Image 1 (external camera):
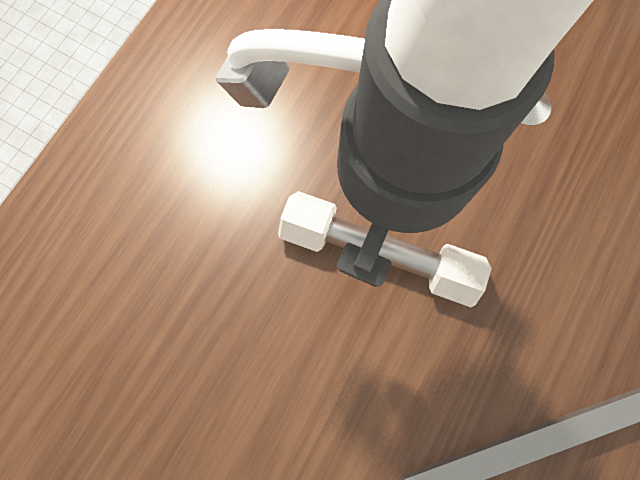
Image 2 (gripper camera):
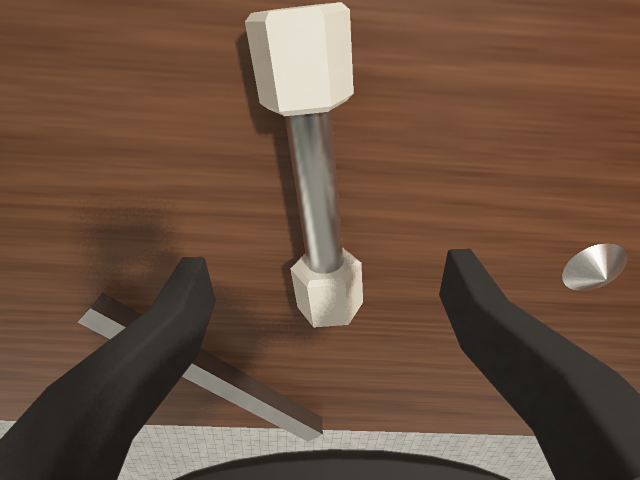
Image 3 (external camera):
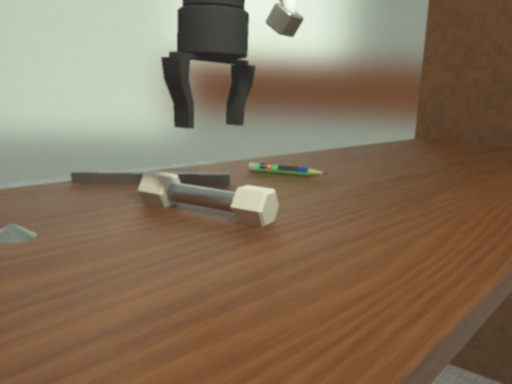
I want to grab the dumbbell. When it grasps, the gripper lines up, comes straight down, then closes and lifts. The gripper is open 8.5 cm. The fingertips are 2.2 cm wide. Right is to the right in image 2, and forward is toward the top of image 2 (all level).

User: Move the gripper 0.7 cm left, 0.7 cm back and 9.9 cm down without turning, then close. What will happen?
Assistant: It's held firmly, and lifts cleanly.

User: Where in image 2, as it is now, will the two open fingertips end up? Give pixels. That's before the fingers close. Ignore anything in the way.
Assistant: (241, 182) and (382, 177)
